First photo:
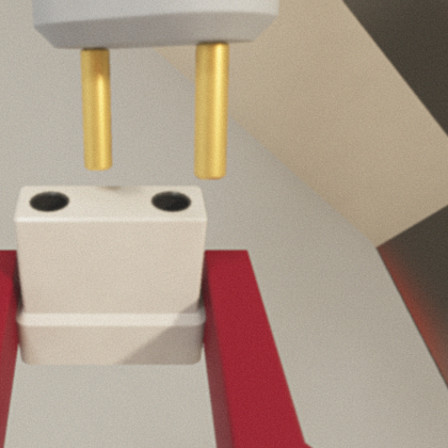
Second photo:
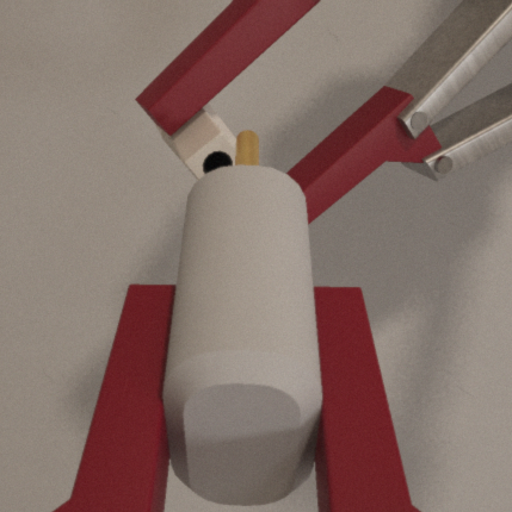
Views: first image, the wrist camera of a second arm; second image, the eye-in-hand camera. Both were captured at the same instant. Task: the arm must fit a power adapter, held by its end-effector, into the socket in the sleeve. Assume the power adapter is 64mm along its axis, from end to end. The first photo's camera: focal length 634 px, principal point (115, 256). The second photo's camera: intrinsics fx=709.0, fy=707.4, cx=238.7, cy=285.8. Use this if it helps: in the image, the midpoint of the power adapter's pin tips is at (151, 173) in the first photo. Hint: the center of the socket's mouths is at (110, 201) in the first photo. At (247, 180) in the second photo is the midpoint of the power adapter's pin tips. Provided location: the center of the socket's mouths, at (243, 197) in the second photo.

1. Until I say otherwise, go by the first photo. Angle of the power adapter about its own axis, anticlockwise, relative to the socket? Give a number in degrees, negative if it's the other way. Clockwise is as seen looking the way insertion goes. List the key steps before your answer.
Across its tip, its midline runs from (87, 168) to (223, 179)
Matched to the socket, that would run from (71, 175) to (230, 171)
So it's rolled about 34° clockwise
Final answer: -34

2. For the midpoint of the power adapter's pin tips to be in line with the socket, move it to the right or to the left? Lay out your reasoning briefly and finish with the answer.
Tip at (151, 173), socket at (110, 201)
Gap along the axis ≈ 6.6 mm
Pushed straight in, it lands at (149, 211)
Its miss has a component of 39.4 px to the right
Scale that way ≈ 6.49 px/mm
Offset = 39.4 / 6.49 = 6.1 mm
Final answer: Left

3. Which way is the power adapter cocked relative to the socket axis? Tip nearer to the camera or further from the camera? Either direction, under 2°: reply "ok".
Nearer

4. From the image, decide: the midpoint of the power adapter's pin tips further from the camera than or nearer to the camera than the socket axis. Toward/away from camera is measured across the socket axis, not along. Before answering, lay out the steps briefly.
The first photo: tip at (151, 173), socket at (110, 201)
The second photo: tip at (247, 180), socket at (243, 197)
Let g be the gap along the axis, d the offset away from the first photo's camera, and s the offset to the right in the first photo
s ≈ 6.1 mm
In the first photo it looks 4.1 mm out along the axis: 0.85 g + 0.52 d - 0.02 s = 4.1
In the second photo it looks 2.6 mm across the axis (right is positive): -1.0 d - 0.04 s = 2.6
Solving: g = 6.7 mm, d = -2.8 mm
Final answer: Nearer

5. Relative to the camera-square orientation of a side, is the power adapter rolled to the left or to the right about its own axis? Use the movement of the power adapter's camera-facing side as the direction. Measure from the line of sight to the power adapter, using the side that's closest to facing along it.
Left

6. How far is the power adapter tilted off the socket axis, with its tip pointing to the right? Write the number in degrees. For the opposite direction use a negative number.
2

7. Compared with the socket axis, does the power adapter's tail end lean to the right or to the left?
Left

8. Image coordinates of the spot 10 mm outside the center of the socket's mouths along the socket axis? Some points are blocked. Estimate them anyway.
(110, 143)

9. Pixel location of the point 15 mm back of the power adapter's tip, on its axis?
(150, 66)

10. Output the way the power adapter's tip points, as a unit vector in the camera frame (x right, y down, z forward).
[0.02, 0.96, 0.27]

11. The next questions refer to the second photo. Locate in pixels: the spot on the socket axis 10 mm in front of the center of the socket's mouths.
(256, 216)

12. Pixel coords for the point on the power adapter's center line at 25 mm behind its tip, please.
(245, 261)

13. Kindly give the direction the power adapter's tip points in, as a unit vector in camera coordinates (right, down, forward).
[0.02, -0.68, 0.73]

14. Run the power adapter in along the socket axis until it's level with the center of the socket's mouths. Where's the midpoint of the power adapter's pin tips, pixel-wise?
(238, 168)

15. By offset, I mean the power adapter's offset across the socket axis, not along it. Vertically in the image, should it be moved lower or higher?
Lower

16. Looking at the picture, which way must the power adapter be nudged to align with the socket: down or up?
Down
